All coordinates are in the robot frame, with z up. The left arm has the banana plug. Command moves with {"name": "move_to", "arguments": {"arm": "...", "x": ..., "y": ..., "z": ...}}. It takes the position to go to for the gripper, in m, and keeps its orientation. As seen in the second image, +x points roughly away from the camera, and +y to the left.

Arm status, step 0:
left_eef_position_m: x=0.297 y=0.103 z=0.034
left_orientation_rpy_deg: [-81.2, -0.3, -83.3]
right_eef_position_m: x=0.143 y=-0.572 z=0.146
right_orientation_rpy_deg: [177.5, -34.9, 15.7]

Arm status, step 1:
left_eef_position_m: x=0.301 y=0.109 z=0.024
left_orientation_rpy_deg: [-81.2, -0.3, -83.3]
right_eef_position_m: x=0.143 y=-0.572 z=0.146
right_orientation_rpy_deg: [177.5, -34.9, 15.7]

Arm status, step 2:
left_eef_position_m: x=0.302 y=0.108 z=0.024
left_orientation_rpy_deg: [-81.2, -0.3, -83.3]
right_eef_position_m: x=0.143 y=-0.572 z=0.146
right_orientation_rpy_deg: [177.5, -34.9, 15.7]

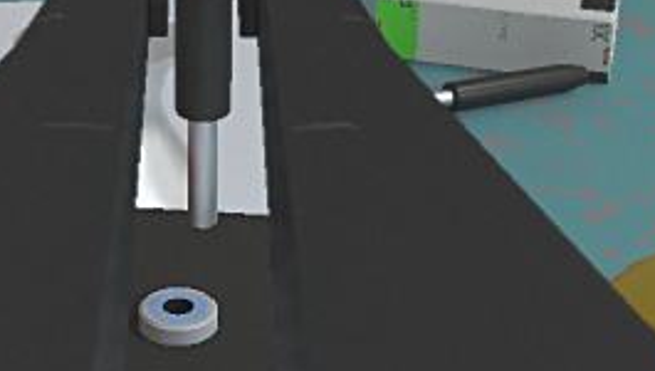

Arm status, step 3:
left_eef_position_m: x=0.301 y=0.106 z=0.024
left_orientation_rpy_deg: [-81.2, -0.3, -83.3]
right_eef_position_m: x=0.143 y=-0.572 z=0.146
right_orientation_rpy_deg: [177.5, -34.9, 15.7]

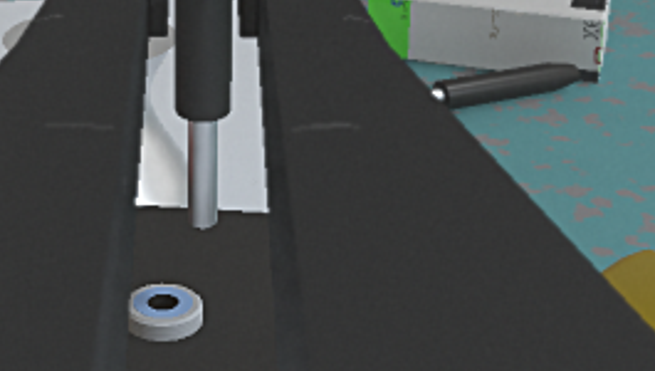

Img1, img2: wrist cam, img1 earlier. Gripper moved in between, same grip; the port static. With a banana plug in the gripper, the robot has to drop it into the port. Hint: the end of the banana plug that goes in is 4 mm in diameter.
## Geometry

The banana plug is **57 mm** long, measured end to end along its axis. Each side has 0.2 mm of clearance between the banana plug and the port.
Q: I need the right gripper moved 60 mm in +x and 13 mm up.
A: {"name": "move_to", "arguments": {"arm": "right", "x": 0.203, "y": -0.572, "z": 0.159}}
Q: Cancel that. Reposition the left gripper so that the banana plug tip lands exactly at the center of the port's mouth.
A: {"name": "move_to", "arguments": {"arm": "left", "x": 0.300, "y": 0.111, "z": 0.012}}
